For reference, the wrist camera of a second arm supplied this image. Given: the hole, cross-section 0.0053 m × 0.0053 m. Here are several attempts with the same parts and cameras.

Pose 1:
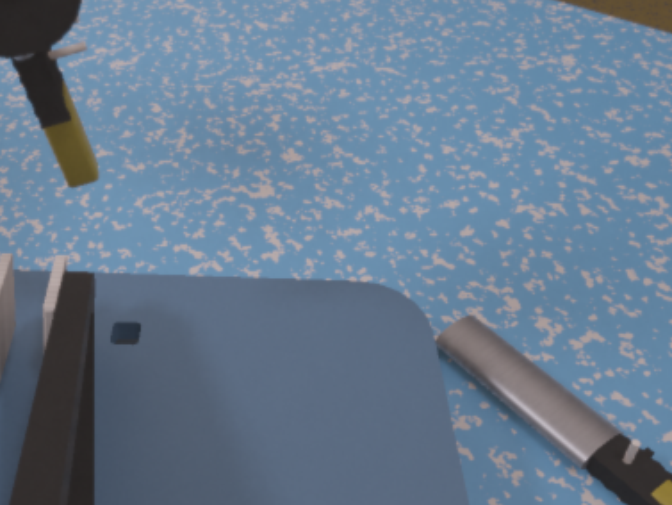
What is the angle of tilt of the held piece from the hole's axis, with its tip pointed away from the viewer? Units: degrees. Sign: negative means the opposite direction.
2.9
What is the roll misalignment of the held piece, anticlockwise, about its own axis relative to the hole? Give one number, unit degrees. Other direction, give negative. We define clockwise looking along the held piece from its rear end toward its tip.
13.4
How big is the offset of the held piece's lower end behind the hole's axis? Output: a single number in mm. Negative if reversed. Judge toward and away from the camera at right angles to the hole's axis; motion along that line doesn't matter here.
1
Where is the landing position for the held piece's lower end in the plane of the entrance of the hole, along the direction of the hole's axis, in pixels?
[108, 331]

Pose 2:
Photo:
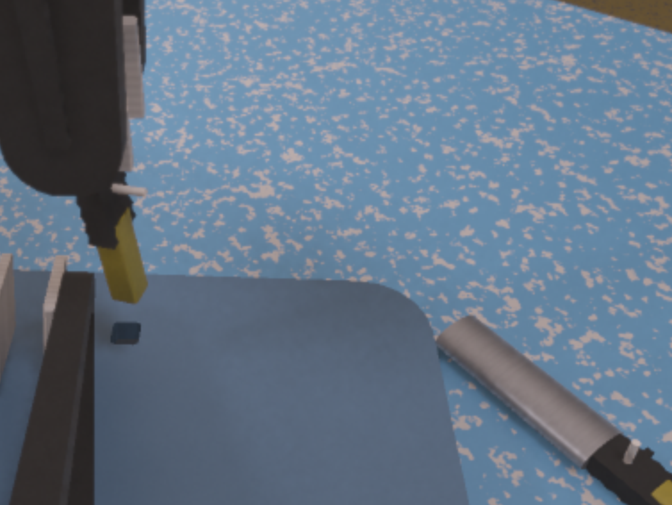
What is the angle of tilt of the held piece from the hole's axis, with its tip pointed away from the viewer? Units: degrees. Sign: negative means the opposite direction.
-2.0
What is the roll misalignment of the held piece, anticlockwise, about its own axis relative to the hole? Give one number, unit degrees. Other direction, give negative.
-17.0
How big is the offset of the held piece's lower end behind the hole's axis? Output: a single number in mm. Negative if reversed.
-6
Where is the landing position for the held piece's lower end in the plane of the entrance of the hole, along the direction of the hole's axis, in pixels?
[138, 358]

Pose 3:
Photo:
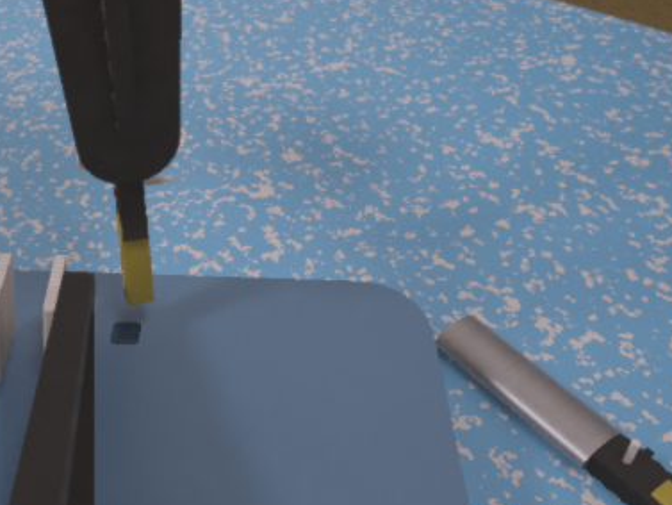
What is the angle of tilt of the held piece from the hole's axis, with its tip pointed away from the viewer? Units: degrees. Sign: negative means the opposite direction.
-14.3
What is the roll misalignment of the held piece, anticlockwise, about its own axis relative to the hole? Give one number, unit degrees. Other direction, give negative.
17.6
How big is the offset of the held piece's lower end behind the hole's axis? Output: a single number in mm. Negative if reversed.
2
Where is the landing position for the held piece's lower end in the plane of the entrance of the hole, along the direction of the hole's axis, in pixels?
[142, 323]

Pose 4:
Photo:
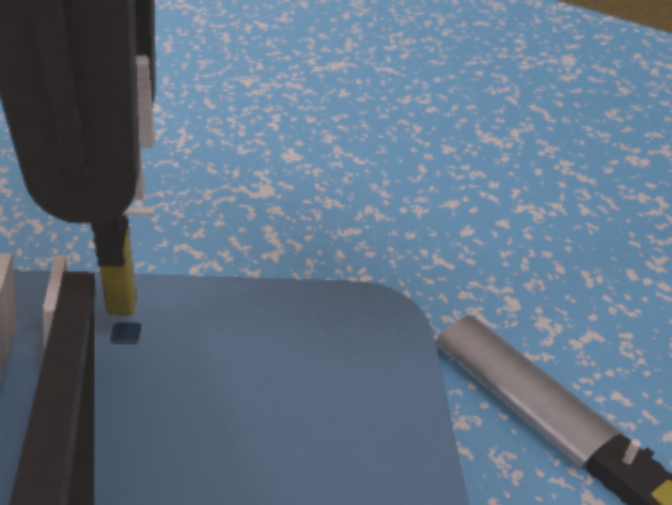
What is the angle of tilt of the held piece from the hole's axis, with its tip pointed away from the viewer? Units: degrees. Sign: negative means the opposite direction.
0.0
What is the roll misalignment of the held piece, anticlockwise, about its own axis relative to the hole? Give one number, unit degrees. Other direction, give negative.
0.0
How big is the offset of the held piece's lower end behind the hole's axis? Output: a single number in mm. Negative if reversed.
0
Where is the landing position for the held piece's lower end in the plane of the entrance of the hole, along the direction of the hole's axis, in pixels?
[125, 333]

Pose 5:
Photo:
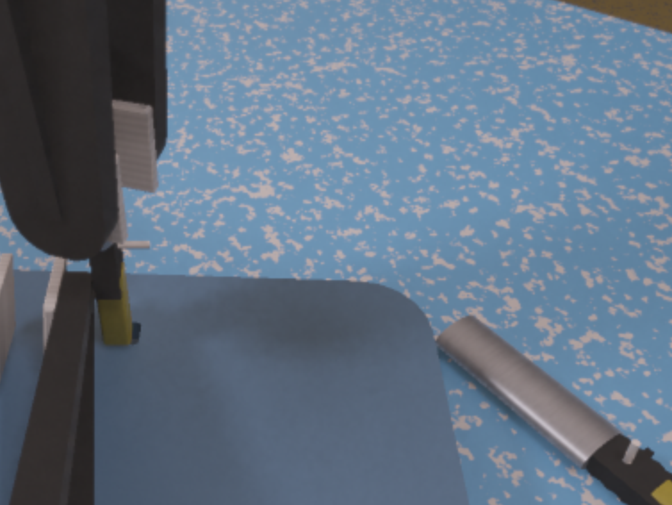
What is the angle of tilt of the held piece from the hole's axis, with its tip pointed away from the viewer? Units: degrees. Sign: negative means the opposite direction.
0.0
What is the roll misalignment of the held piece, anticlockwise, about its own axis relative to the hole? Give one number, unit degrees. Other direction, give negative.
3.6
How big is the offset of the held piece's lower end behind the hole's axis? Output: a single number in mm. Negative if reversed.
-1
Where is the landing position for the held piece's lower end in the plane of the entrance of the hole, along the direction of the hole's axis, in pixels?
[118, 339]

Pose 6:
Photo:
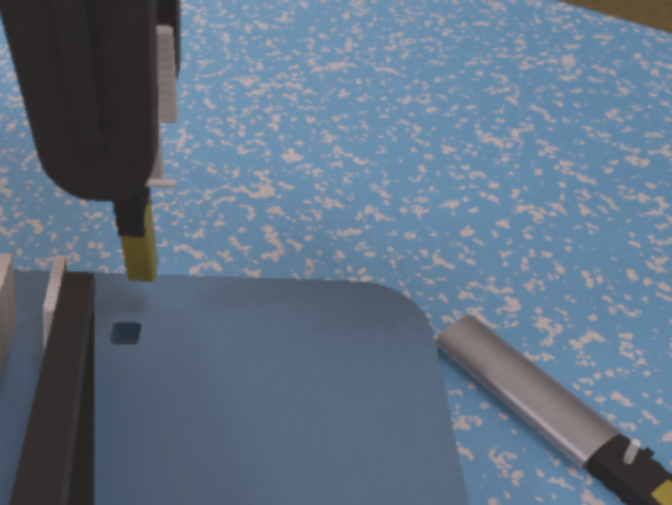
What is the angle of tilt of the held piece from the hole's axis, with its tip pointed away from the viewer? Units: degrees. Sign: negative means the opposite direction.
6.0
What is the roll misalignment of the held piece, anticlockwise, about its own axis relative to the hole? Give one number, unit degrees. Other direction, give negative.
-3.0
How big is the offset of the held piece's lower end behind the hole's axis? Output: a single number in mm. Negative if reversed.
2
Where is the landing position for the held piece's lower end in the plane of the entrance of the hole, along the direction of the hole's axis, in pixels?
[148, 319]
